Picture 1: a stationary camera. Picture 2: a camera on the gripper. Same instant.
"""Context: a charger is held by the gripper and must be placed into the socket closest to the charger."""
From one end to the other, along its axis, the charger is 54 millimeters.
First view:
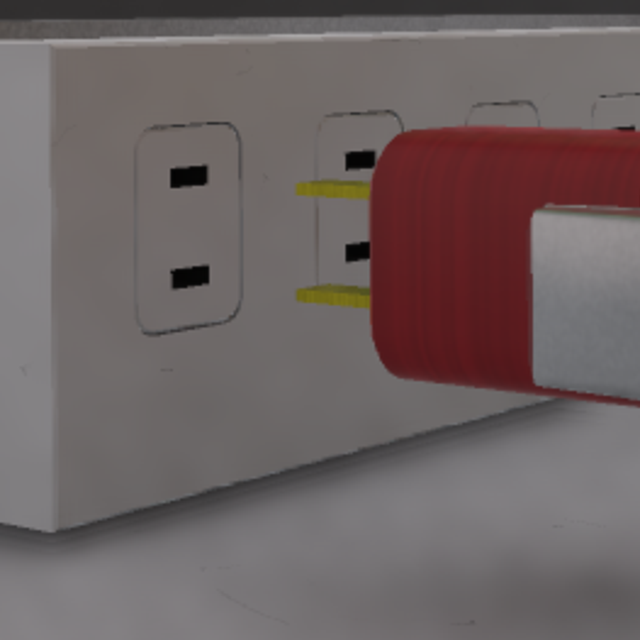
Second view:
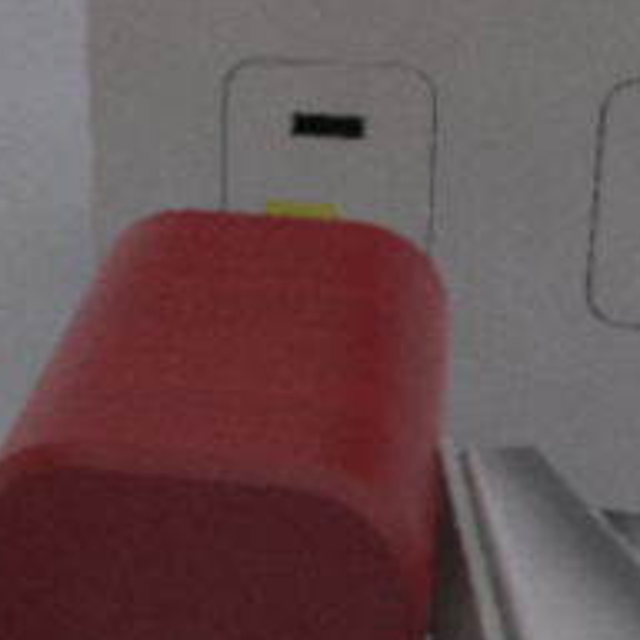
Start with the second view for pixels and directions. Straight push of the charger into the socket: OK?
Yes. It's lined up and straight, so push it straight in.
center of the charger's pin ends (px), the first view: (309, 239)
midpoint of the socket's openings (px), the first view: (189, 226)
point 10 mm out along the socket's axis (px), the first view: (250, 231)
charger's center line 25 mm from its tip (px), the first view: (481, 252)
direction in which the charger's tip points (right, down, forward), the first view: [-0.78, 0.01, 0.62]
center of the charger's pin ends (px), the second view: (300, 274)
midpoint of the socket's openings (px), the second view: (326, 186)
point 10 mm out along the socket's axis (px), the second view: (314, 226)
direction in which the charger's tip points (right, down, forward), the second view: [0.17, -0.32, 0.93]
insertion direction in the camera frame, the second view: [0.17, -0.32, 0.93]
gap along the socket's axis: 19.5 mm
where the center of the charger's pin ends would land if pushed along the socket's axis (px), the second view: (325, 190)
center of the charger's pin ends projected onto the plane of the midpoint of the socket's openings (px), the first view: (189, 230)
